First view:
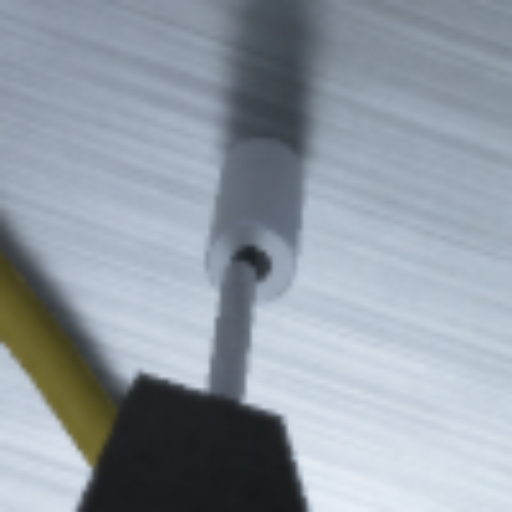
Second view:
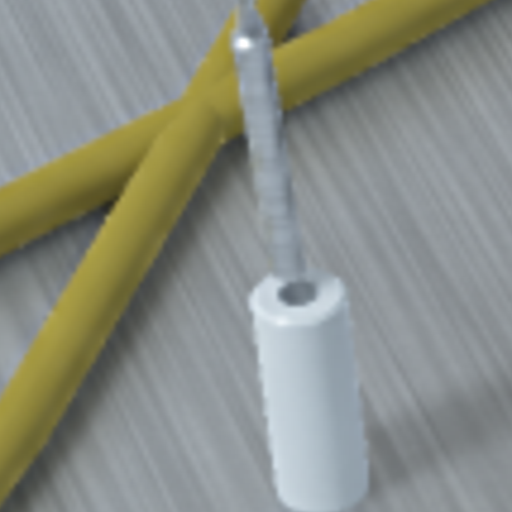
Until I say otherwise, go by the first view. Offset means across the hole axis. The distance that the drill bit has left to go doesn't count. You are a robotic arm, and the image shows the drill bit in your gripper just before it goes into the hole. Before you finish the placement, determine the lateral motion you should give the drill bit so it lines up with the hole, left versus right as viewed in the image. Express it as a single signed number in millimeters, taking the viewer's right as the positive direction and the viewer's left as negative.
+0.8 mm
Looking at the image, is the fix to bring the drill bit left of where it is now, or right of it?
The fix is to bring it right.
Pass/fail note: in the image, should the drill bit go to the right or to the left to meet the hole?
To the right
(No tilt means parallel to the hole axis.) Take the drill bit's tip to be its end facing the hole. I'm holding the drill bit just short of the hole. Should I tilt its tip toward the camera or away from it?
Away from the camera.
